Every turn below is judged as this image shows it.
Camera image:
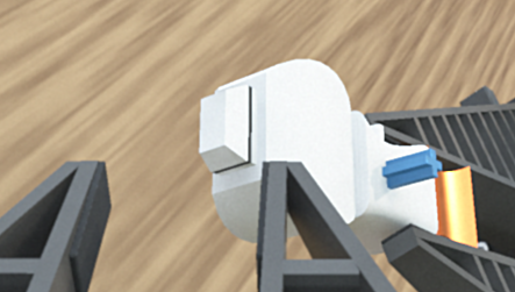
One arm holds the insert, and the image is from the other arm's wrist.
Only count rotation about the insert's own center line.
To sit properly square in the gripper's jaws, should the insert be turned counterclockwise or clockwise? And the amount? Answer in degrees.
counterclockwise, 19 degrees
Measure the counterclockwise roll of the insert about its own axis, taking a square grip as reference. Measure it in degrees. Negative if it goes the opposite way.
-19
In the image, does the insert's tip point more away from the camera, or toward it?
toward
